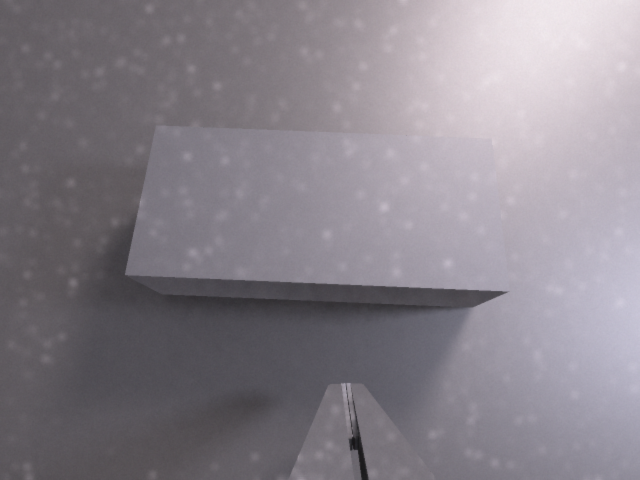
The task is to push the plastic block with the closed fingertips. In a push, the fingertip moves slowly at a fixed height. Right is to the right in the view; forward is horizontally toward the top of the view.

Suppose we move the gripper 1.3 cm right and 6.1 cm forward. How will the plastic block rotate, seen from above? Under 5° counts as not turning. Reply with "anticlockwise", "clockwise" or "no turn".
anticlockwise
